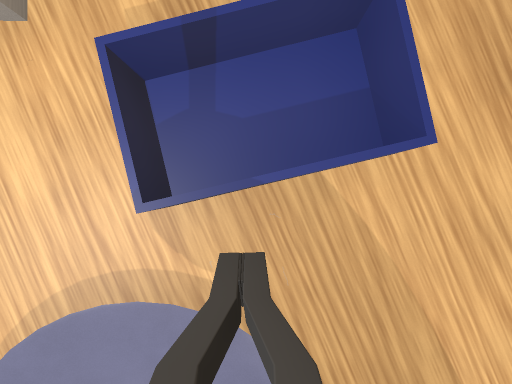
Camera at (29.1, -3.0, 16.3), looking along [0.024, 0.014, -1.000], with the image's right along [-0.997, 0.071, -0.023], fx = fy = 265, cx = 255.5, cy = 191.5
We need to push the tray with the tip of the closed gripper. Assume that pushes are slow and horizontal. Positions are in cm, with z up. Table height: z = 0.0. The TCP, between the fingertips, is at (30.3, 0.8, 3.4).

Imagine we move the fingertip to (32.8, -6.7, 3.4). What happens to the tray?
It slides, and turns clockwise by about 30° (seen from above).

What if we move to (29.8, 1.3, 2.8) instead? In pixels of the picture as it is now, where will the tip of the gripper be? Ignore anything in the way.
(255, 273)

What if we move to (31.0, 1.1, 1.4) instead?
(235, 262)
